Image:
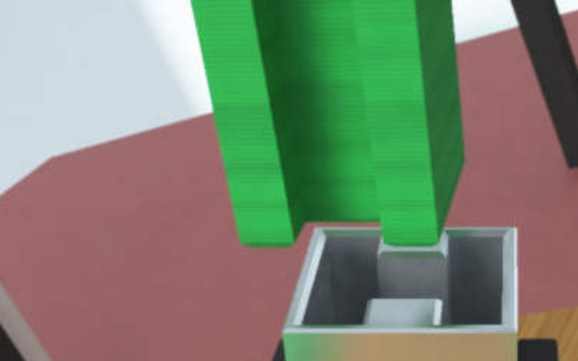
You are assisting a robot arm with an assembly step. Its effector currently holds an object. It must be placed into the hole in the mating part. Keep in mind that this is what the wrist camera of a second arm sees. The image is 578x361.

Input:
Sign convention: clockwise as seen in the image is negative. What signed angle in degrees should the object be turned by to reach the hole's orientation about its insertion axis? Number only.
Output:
6
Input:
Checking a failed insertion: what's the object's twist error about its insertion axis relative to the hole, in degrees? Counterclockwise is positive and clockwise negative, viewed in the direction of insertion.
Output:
-6°
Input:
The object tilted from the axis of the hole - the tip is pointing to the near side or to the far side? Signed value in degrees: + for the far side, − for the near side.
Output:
0
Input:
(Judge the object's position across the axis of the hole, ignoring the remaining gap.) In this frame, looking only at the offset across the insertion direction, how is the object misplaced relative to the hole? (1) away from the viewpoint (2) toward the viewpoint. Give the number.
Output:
2
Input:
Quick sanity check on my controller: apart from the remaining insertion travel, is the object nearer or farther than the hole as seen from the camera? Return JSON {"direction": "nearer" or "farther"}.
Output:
{"direction": "nearer"}
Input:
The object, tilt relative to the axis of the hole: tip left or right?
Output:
right
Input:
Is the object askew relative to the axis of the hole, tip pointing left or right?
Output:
right
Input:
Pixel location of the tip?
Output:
[360, 207]
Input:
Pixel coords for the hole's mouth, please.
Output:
[408, 274]
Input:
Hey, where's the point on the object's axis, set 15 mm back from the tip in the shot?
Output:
[345, 102]
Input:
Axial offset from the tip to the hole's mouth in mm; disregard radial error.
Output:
11.2 mm
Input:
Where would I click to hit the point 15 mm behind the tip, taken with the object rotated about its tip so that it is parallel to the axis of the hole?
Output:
[351, 102]
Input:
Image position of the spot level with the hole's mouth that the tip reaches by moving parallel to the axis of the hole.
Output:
[366, 278]
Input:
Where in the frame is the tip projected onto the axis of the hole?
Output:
[404, 203]
